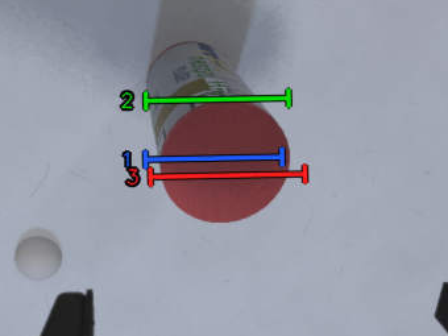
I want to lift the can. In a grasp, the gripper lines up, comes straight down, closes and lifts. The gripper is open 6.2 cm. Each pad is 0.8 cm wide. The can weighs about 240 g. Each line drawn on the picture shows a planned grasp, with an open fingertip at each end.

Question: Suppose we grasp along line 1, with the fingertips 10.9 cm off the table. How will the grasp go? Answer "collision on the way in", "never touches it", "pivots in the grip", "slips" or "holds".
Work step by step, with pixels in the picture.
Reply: Open fingertips: (145, 159) and (282, 156)
Way in: clear.
The fingers overlap it by 2.5 cm from their tips.
Width at the pads: 5.2 cm
Once gripped, the pads press on it about 5° from head-on.
Weight: about 240 g
Center of mass: (203, 117), 0.6 cm horizontally from the middle of where it's gripped
The pads can hold that.
Answer: holds
